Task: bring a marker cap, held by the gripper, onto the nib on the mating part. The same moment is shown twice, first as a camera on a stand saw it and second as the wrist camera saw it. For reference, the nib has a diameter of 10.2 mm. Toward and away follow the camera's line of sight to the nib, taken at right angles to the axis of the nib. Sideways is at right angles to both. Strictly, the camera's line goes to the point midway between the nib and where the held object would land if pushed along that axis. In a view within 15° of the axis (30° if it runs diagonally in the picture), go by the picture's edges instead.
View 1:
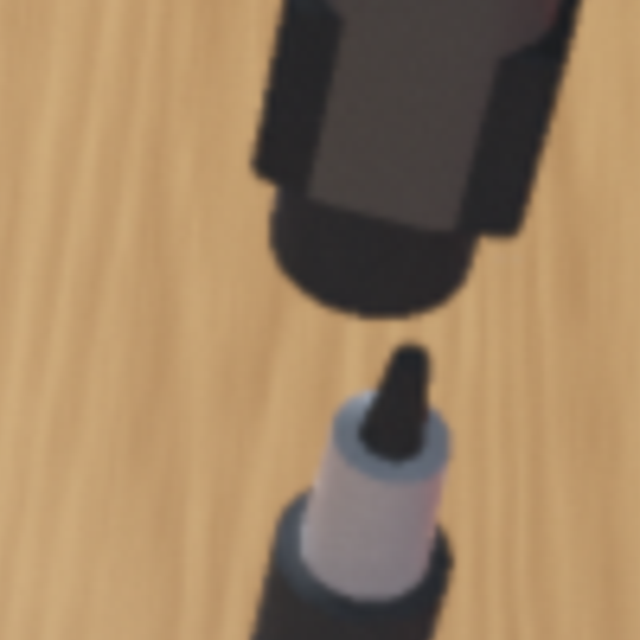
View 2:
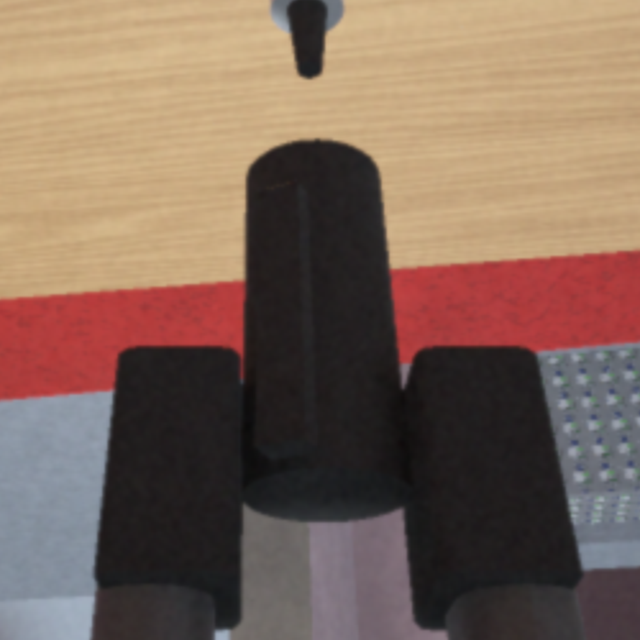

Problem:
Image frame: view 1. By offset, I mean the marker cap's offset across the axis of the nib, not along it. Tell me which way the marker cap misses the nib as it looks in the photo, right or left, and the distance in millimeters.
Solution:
Left, 5 millimeters

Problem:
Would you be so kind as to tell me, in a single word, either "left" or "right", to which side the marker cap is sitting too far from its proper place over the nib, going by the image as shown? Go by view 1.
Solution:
left

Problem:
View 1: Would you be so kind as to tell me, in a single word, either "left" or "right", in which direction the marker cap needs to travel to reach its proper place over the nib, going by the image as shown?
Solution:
right
